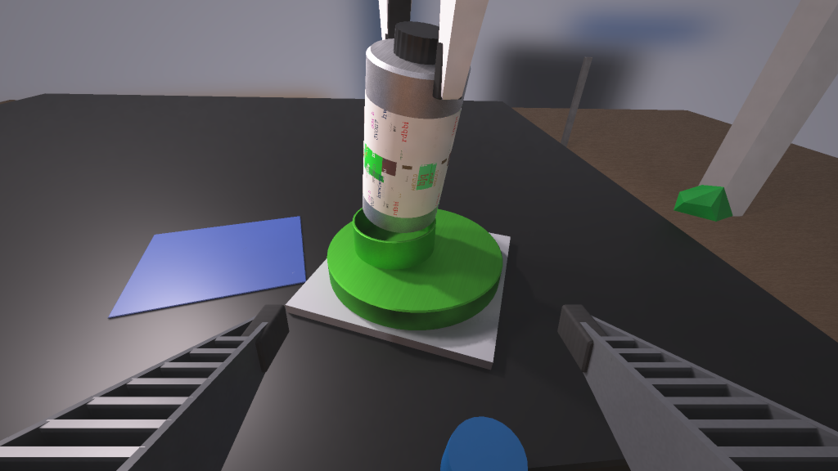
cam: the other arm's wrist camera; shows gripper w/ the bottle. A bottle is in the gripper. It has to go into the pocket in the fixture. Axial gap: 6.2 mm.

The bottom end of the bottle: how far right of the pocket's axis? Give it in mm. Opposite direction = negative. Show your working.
Bottom at x=399, y=208, pocket at x=394, y=218
Gap along the axis ≈ 6.2 mm
Pushed straight in, it lands at x=399, y=215
Its miss has a component of 5.1 px right
Scale that way ≈ 1.29 px/mm
Offset = 5.1 / 1.29 = 4.0 mm
=> 4.0
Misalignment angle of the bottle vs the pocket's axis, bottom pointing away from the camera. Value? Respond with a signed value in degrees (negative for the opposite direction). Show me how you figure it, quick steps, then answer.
Bottom at x=399, y=208
50 mm back along its center line: x=407, y=152
If it were straight, that would be at x=400, y=145
The difference has a component of 5.1 px closer to the camera
At about 0.5 px/mm, that's 5.1 / 0.5 = 10.2 mm
Its top leans asin(10.2 / 50) = 12° that way, so its bottom points farther from the camera
=> 12
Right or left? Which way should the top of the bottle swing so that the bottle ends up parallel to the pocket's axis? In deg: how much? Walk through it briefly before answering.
Bottom at x=399, y=208
50 mm back along its center line: x=407, y=152
If it were straight, that would be at x=400, y=145
The difference has a component of 6.7 px right
At about 1.47 px/mm, that's 6.7 / 1.47 = 4.6 mm
Its top leans asin(4.6 / 50) = 5° that way, so its bottom points left
=> left, 5°
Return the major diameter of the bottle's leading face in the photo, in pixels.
69 px
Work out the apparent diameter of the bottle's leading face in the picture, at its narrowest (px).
45 px
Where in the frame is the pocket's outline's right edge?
x=433, y=219
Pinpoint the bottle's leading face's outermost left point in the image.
x=365, y=205
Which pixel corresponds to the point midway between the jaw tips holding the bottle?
x=418, y=86
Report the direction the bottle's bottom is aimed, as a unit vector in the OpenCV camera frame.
[-0.14, 0.69, 0.71]
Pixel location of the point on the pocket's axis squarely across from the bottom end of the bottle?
x=394, y=211
